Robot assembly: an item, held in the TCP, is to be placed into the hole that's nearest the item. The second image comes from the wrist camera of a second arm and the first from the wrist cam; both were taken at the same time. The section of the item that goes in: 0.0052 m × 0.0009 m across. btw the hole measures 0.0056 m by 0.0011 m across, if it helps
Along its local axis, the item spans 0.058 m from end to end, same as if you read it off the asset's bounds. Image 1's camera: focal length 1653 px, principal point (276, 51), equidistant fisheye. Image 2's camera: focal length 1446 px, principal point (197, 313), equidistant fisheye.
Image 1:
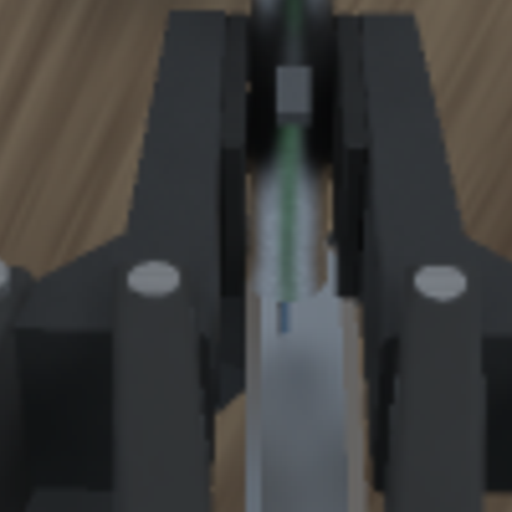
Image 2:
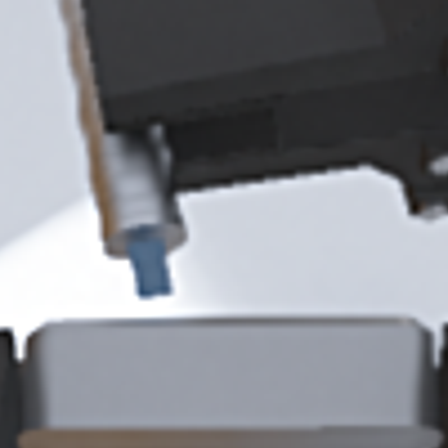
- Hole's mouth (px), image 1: (284, 316)
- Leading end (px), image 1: (285, 321)
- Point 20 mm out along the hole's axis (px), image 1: (276, 216)
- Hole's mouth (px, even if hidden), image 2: (125, 325)
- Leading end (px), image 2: (155, 297)
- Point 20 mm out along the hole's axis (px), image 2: (127, 192)
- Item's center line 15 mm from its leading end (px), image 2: (136, 203)
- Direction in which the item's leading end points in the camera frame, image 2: [0.19, 0.88, -0.44]
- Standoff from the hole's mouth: 4.2 mm
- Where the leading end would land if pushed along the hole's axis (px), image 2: (155, 326)
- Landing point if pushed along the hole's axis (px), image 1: (286, 340)

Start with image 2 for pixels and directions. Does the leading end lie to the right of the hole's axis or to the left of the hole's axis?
Right

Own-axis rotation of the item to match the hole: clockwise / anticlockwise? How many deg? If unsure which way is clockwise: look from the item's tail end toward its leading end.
Unclear from this view: somewhere between 19.0° clockwise and 11.0° anticlockwise. A closer look or another angle would help.

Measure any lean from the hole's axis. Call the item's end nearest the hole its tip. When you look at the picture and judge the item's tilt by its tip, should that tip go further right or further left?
The tip should go further left.

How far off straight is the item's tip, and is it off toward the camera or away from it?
4.3°, toward the camera

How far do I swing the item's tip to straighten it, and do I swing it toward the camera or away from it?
4.3°, away from the camera
